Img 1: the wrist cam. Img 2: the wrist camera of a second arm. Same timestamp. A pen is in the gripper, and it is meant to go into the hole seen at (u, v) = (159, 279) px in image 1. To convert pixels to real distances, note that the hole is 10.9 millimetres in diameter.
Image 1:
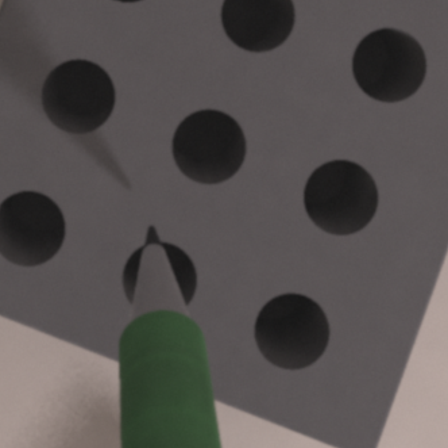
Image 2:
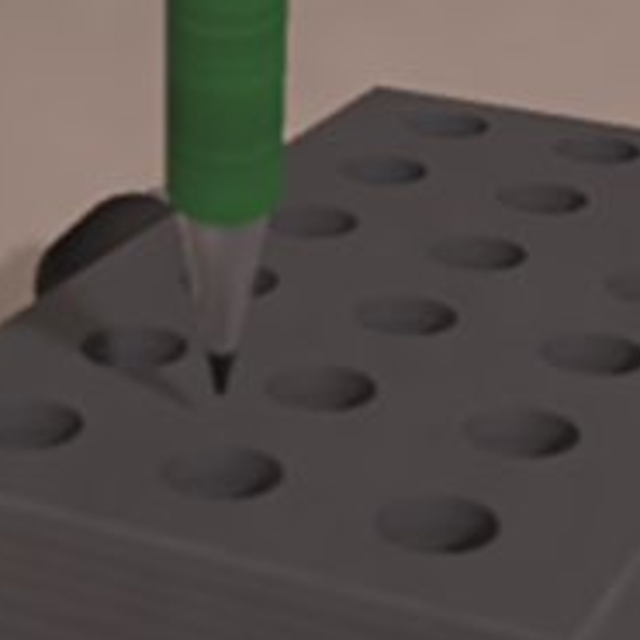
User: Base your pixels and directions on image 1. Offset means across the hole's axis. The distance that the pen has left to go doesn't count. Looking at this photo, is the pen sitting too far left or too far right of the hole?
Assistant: It's sitting too far left.
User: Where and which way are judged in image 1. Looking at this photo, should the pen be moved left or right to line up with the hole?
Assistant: It should be moved right.
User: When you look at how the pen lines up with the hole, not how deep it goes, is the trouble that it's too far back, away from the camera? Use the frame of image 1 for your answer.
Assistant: No
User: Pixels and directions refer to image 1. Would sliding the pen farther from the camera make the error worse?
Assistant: No
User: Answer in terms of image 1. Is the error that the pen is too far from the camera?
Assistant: No
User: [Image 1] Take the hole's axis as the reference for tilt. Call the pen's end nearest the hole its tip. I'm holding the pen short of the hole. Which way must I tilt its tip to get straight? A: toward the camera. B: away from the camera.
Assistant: B
